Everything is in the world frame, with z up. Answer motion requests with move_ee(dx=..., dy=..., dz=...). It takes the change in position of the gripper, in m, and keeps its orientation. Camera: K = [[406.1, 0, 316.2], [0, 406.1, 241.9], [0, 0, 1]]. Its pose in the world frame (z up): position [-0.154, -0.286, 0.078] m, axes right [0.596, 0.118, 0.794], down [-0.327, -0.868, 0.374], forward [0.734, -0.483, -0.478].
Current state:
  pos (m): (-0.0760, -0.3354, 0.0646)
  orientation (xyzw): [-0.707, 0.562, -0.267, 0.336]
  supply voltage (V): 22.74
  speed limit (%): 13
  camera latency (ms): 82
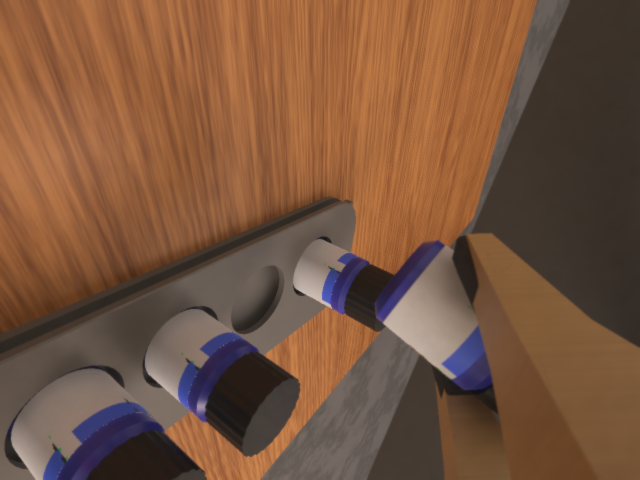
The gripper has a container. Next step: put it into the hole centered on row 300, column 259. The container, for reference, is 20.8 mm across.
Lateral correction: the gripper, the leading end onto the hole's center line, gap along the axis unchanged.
move_ee(dx=0.0066, dy=-0.0356, dz=0.0000)
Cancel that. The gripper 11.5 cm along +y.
move_ee(dx=0.0000, dy=0.1150, dz=0.0000)
